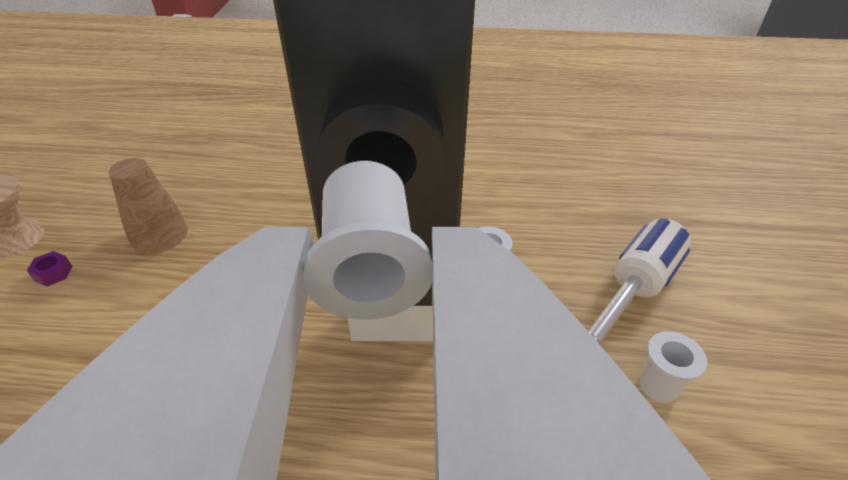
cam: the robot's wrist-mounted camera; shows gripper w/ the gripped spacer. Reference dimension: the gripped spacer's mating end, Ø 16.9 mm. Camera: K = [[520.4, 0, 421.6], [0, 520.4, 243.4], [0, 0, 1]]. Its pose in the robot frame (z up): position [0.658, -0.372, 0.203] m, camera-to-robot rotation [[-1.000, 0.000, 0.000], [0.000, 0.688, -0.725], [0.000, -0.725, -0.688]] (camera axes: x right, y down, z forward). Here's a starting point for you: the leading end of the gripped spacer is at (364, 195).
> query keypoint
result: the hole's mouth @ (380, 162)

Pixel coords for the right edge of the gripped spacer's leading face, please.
(404, 197)
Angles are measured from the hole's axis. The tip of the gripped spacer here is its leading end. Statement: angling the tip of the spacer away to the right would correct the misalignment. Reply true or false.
true
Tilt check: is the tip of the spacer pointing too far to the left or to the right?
left
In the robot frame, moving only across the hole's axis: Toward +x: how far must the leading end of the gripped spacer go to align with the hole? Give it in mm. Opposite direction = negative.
-2
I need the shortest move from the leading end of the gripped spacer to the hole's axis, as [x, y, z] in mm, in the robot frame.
[-2.2, 0.0, -4.3]
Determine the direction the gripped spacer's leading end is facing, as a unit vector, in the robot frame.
[0.12, -0.99, 0.00]
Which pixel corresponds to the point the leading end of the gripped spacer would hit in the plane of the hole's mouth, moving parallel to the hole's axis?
(370, 146)
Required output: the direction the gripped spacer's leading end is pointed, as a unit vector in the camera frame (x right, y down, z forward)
[-0.12, -0.68, 0.72]
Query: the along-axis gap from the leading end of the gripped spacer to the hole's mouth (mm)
18 mm
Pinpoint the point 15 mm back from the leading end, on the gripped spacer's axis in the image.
(367, 244)
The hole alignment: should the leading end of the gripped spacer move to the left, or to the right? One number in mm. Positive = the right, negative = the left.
3
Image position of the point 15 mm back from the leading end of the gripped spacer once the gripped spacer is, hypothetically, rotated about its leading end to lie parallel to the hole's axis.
(357, 244)
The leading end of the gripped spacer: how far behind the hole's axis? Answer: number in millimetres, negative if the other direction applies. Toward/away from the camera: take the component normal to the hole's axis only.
-4
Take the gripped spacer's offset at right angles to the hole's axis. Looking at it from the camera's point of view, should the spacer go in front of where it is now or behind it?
behind
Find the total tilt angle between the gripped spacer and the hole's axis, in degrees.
6.9 degrees
